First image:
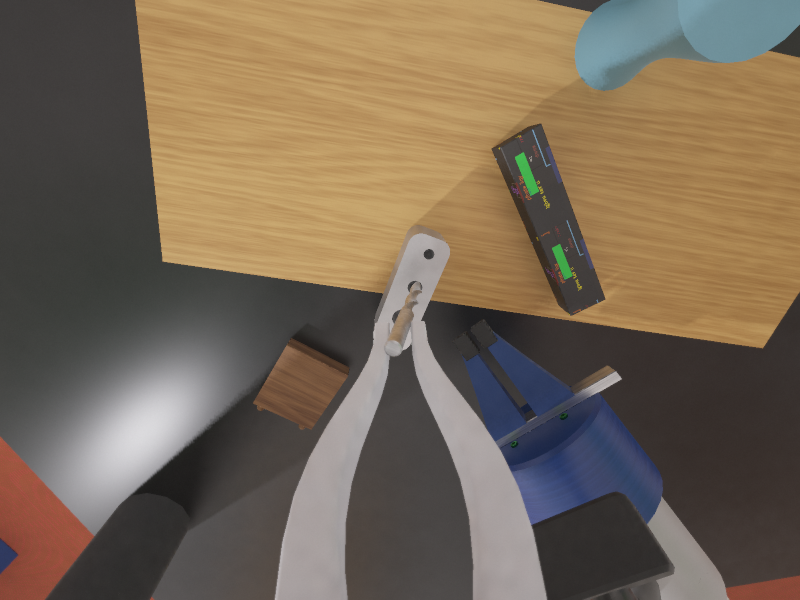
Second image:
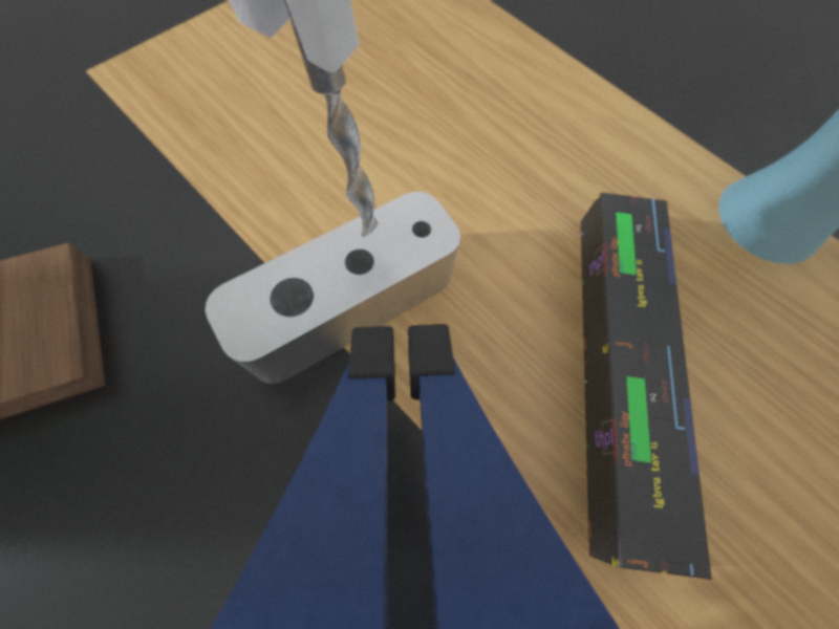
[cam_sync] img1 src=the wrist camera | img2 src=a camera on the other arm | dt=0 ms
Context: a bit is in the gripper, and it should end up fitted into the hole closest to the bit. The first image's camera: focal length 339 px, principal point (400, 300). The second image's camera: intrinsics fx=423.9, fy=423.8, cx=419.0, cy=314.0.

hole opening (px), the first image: (415, 287)
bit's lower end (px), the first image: (417, 286)
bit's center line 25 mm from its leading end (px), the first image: (412, 299)
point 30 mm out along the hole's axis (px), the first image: (417, 304)
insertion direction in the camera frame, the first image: [-0.02, -0.38, 0.92]
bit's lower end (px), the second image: (369, 228)
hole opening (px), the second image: (359, 261)
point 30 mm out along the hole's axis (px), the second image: (350, 210)
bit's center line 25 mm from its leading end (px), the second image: (352, 166)
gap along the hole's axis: 1.46 cm
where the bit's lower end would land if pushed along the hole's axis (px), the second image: (372, 251)
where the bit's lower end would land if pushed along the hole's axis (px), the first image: (416, 279)
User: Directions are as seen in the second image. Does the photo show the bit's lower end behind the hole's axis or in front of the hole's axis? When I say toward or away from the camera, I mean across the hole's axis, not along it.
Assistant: behind
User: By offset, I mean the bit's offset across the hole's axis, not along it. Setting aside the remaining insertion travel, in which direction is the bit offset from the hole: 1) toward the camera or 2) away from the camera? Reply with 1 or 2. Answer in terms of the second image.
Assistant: 2
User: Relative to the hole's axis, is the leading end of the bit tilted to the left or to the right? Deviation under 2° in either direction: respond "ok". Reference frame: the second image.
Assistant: right
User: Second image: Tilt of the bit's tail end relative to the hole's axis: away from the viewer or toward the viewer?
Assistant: away
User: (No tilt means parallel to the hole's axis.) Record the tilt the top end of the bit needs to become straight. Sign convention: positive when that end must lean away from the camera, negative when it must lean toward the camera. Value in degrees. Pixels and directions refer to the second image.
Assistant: -9°
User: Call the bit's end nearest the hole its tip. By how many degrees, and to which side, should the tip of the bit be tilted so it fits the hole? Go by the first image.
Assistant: 10° to the left
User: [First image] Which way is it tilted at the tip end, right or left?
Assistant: right
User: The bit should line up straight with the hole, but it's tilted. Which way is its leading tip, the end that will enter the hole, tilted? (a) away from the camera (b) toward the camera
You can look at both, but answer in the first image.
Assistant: a
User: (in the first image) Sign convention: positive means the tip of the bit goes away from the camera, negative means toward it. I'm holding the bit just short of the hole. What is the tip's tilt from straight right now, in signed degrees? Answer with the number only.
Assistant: 4
